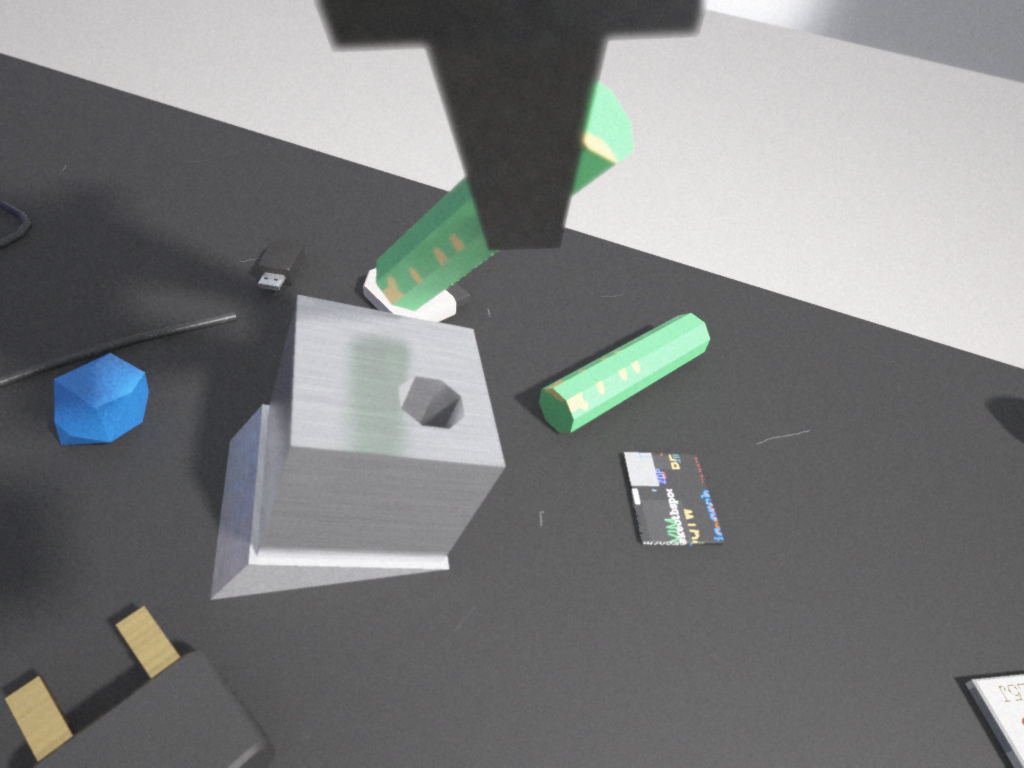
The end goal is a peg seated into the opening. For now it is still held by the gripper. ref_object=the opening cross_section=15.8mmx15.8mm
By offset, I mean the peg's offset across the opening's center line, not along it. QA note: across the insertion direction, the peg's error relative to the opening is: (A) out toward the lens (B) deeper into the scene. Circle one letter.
B
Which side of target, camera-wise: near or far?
Far.
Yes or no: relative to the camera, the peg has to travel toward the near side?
Yes
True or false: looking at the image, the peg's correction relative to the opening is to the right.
True
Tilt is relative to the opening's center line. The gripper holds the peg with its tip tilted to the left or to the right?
The tip is tilted to the left.
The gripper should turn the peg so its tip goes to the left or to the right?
So the tip goes to the right.
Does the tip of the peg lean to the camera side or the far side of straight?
It leans to the far side, by 20°.
